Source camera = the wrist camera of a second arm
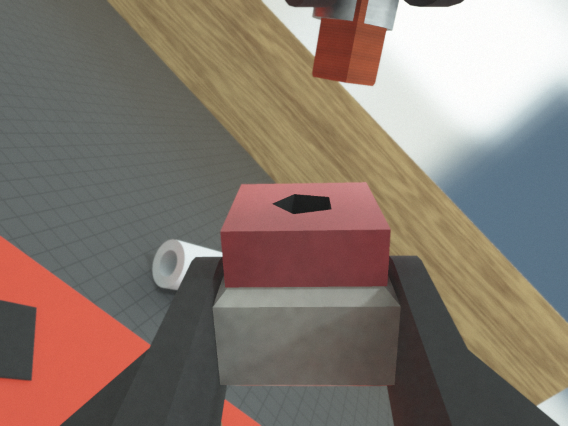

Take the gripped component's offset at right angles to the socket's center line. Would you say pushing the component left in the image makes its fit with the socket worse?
No
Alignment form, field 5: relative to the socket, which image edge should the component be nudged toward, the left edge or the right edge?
Left edge
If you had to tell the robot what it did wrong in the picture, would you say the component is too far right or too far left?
I'd say it's too far right.
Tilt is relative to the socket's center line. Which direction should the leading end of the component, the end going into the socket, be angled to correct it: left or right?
right
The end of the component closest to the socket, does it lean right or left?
It leans left.
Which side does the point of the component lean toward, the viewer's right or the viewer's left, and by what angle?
The viewer's left, 10°
